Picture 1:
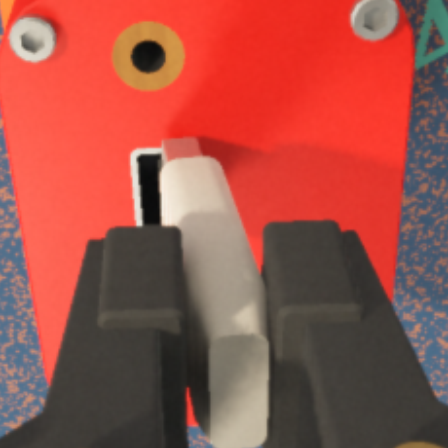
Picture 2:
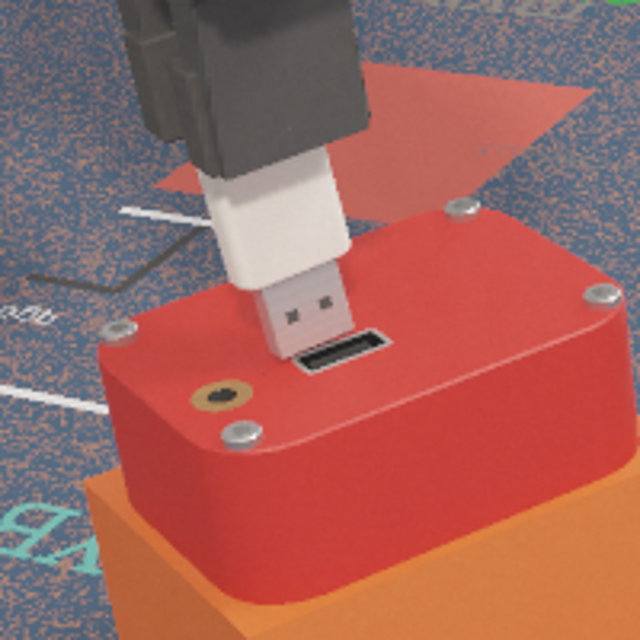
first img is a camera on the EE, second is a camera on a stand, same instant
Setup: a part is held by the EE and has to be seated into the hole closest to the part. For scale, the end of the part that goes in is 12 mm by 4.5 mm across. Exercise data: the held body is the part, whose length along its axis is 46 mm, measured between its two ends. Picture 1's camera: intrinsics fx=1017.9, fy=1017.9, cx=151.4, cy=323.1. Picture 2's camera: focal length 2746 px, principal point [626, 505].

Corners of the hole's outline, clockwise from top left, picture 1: [136, 154], [174, 152], [179, 234], [143, 236]
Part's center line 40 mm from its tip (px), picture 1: [229, 358]

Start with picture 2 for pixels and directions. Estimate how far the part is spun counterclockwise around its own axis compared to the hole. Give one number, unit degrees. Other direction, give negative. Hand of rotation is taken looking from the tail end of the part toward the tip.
-2
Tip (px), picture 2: [312, 340]
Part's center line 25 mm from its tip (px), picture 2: [268, 182]
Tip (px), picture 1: [180, 180]
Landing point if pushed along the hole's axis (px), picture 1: [180, 174]

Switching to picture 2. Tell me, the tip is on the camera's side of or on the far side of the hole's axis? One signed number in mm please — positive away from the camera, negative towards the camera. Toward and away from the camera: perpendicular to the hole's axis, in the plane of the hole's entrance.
1.6

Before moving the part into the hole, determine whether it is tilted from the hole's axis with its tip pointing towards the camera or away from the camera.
Towards

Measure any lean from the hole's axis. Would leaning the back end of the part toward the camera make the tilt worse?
No
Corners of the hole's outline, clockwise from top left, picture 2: [295, 359], [370, 331], [387, 343], [311, 371]

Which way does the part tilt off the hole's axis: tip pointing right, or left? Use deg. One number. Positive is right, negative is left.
5

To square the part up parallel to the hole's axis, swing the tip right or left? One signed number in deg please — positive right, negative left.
-5
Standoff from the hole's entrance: 1.6 mm
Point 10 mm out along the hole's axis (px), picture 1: [158, 235]
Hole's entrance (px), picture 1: [158, 195]
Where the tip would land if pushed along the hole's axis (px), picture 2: [314, 350]
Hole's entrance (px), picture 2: [341, 351]

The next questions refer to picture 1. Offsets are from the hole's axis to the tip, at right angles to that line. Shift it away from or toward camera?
Away
